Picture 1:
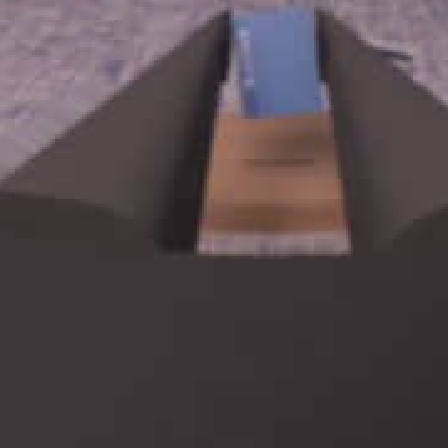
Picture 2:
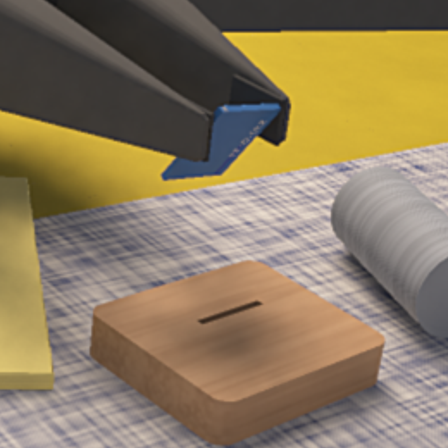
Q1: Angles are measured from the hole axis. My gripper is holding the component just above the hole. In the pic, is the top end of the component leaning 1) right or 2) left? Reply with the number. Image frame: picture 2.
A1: 1
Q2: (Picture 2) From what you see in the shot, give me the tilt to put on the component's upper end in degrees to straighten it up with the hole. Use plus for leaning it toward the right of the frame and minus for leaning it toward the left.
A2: -27.2°
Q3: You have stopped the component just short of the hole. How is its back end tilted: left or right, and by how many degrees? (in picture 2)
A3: Right, 27.2°
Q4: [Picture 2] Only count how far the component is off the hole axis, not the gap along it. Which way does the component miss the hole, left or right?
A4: left
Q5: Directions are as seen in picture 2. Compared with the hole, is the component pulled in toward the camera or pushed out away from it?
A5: Pushed out
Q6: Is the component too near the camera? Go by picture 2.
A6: No
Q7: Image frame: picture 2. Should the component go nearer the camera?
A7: Yes
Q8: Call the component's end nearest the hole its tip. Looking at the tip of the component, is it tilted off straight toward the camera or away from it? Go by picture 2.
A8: Away
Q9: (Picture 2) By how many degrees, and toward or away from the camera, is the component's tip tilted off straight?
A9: 19.0 degrees, away from the camera.
